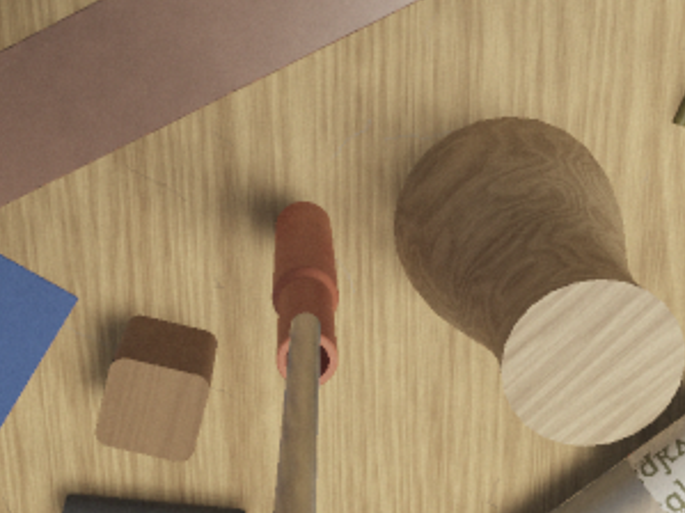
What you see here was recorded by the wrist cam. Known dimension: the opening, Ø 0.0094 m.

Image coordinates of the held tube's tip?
(305, 326)
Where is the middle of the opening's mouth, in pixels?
(307, 361)
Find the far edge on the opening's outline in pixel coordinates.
(307, 381)
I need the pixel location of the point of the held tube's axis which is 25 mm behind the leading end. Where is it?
(302, 386)
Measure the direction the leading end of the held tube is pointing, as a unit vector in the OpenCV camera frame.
[0.03, -0.32, 0.95]
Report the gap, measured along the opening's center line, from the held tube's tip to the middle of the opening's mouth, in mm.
9.5 mm
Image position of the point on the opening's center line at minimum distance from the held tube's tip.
(307, 382)
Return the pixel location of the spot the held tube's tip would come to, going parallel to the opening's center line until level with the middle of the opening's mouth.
(305, 307)
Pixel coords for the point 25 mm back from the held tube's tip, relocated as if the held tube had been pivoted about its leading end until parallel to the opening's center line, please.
(307, 386)
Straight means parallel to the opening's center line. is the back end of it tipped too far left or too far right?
left
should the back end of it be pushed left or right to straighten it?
right
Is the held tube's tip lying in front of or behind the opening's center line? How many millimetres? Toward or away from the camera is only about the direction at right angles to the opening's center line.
in front, 12.2 mm
